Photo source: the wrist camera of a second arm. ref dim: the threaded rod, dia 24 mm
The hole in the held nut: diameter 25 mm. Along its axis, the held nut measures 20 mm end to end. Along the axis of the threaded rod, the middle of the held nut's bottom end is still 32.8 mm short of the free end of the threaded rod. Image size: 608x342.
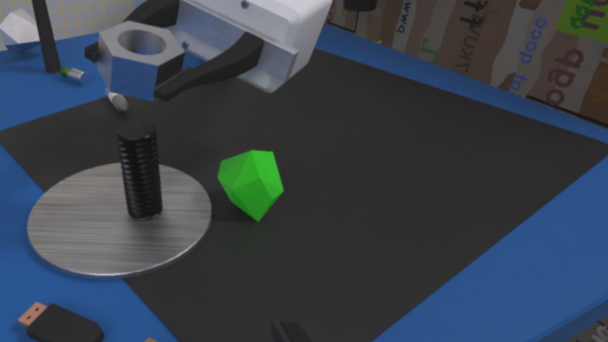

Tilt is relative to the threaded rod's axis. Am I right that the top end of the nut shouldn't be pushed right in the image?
Yes

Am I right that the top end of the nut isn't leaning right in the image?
No

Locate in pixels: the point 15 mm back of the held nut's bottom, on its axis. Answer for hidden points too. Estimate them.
(141, 51)

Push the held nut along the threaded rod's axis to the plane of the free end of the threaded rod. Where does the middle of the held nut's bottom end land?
(143, 132)

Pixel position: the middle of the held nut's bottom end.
(138, 77)

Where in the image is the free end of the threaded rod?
(135, 129)

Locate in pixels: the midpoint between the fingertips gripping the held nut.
(122, 75)

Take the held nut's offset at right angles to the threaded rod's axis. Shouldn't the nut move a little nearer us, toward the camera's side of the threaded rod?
No

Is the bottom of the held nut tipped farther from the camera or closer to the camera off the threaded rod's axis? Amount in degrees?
11° farther
